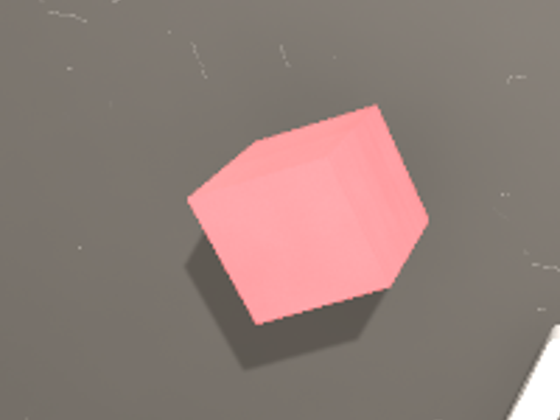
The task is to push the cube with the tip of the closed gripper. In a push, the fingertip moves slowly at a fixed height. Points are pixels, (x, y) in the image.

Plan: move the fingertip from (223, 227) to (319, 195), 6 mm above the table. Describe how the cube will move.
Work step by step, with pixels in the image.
In the image, it goes mostly right.
The center of mass is at (318, 210). Projected to the push's height, it's at (336, 190).
The push's line passes through the center of mass.
Pushing right, through the center of mass, slides it with almost no turn.
Answer: It slides along with almost no turn.
